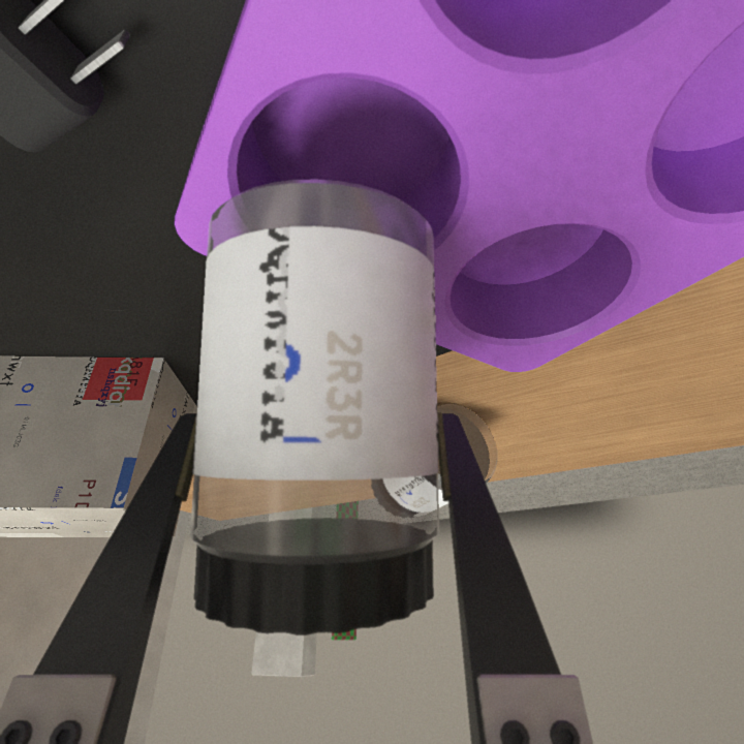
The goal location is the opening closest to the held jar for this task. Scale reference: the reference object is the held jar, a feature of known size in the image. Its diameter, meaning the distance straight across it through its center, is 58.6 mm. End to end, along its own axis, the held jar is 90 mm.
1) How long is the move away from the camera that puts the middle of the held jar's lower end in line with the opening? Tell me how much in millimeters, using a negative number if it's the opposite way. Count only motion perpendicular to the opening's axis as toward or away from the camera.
-5
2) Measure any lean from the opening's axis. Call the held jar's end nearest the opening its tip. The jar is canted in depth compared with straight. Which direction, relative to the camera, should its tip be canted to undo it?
Away from the camera
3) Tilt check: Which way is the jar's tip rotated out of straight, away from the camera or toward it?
The tip is rotated 21° toward the camera.
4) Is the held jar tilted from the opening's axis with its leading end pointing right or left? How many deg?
left, 2 degrees
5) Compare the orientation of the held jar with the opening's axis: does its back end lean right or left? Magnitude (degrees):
right, 2 degrees
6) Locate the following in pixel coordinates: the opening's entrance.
[349, 198]
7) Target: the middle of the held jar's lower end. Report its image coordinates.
[323, 236]
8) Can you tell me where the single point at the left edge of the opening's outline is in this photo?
[236, 187]
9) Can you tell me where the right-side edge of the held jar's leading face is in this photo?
[423, 241]
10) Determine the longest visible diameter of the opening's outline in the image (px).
226 px
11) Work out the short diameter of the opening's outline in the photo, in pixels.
189 px
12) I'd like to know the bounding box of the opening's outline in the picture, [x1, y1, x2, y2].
[235, 83, 461, 273]
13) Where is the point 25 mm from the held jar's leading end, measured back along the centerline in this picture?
[322, 326]
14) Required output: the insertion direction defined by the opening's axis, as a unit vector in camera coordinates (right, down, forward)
[0.00, -0.86, 0.50]
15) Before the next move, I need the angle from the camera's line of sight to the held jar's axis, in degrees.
65 degrees
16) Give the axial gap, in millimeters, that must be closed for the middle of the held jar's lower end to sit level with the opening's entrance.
10 mm
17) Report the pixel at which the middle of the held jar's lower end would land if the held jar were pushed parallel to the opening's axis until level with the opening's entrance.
[325, 210]
